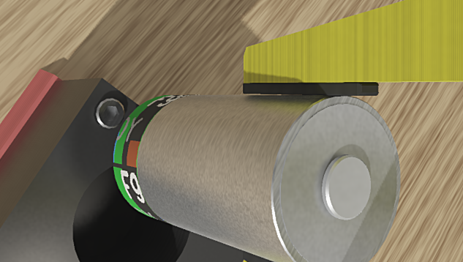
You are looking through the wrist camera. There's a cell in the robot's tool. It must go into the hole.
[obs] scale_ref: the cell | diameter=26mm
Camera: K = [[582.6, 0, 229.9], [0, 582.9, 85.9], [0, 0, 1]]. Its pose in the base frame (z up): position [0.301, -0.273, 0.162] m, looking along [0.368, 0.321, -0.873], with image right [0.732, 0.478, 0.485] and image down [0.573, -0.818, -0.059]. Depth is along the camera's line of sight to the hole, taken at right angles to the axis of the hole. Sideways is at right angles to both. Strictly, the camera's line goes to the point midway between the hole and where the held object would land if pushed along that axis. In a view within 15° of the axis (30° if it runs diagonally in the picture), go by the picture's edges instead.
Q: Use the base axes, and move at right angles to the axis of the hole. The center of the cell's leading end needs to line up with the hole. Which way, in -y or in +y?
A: -y
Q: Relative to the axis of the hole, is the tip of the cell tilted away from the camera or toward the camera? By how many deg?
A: Toward, 2°
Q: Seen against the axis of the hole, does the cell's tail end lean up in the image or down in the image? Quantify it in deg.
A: Up, 1°
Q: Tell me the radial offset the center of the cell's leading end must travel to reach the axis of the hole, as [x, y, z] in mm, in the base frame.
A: [6.0, -14.8, -0.5]
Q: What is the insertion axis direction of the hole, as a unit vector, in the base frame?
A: [-0.08, 0.00, -1.00]
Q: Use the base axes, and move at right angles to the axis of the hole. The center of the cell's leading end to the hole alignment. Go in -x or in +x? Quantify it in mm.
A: +x, 6 mm
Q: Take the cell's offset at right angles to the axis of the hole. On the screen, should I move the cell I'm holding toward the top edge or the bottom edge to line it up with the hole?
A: bottom
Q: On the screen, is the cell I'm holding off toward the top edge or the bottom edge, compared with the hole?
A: top
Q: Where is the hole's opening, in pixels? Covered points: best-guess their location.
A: (135, 223)
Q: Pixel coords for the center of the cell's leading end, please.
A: (169, 156)
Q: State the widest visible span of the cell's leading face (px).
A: 124 px
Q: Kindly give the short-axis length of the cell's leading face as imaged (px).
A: 106 px
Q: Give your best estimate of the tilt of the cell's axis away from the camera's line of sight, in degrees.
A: 30°
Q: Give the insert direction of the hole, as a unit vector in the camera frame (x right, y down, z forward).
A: [-0.54, 0.01, 0.84]
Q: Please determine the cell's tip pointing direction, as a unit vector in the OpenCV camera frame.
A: [-0.58, 0.01, 0.81]
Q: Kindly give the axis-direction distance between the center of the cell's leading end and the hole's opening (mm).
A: 9 mm
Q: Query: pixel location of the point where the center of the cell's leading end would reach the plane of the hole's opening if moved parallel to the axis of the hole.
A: (150, 152)
